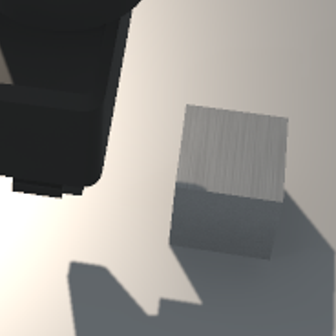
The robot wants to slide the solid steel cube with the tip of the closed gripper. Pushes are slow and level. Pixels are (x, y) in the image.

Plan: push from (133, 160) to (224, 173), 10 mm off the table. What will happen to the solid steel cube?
It slides, and turns clockwise by about 20° (seen from above).
